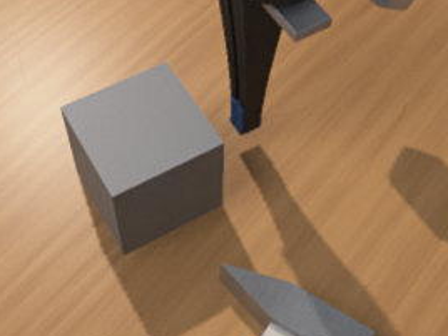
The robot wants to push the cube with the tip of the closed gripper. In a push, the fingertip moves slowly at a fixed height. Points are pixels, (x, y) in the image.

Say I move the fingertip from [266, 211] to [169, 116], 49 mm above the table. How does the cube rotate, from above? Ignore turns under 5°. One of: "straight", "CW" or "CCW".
CCW
